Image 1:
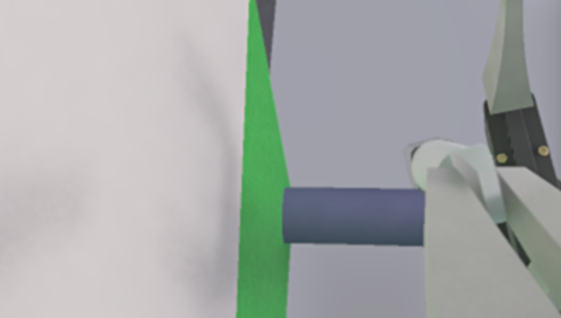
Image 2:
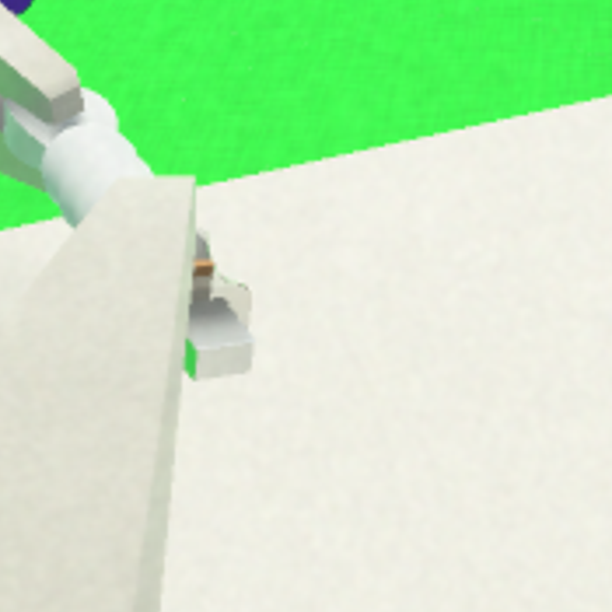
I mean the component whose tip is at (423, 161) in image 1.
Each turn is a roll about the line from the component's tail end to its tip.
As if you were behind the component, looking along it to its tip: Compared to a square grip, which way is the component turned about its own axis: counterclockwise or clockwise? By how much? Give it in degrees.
14 degrees counterclockwise
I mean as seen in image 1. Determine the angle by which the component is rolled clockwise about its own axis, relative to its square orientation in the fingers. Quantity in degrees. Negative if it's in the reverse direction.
-14
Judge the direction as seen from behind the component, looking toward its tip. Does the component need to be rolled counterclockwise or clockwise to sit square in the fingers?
Clockwise
